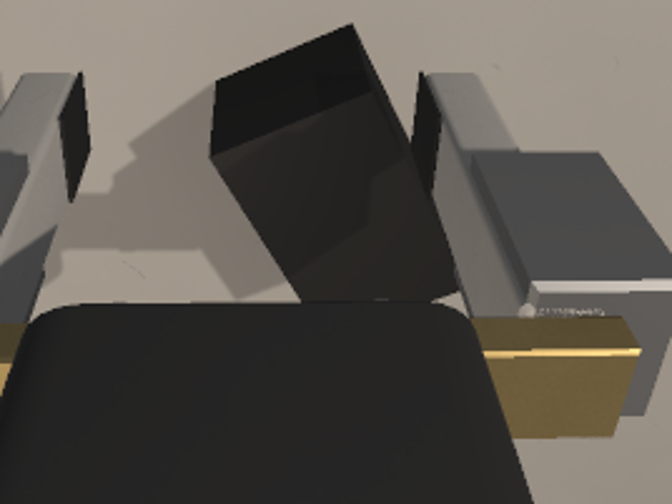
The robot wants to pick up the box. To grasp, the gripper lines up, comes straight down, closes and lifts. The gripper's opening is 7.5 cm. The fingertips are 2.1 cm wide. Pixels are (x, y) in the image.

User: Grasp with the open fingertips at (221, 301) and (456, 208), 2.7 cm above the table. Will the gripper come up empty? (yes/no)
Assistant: no
